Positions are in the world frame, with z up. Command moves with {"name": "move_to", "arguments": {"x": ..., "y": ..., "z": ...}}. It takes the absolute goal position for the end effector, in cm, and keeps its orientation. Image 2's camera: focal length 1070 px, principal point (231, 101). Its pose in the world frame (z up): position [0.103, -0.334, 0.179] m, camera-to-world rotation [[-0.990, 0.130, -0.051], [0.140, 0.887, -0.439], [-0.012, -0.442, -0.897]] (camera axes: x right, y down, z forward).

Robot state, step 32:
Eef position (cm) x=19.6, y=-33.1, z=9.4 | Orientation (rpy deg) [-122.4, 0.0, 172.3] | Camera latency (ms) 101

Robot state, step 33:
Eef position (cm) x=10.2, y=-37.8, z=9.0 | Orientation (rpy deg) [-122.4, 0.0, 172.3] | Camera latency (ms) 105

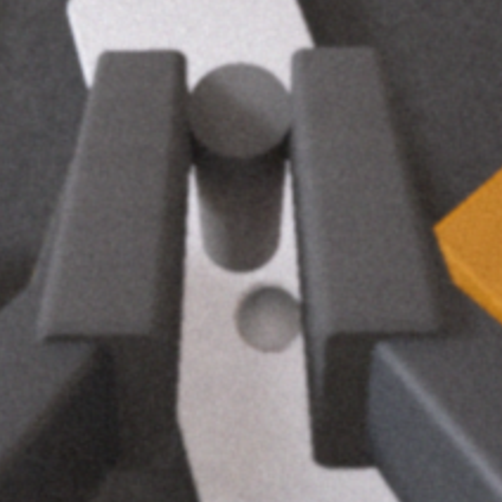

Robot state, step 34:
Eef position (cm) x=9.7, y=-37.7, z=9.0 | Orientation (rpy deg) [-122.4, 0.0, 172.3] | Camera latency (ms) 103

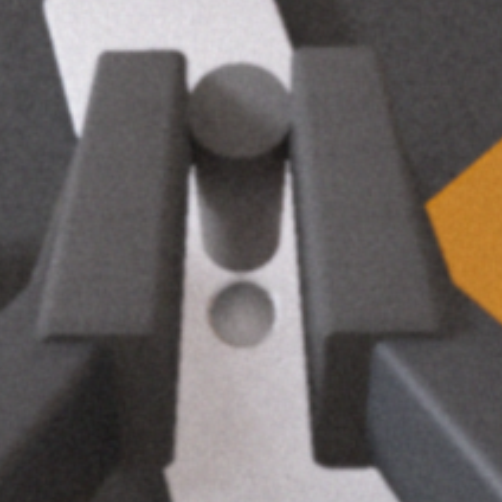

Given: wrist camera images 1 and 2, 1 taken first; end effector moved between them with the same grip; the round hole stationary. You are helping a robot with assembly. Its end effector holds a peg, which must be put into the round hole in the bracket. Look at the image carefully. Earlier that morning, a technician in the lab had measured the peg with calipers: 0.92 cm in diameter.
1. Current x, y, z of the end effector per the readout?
x=9.7, y=-37.7, z=9.0
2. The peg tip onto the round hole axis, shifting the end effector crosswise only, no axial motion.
{"name": "move_to", "arguments": {"x": 9.6, "y": -38.2, "z": 9.0}}
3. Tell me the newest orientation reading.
[-122.4, 0.0, 172.3]
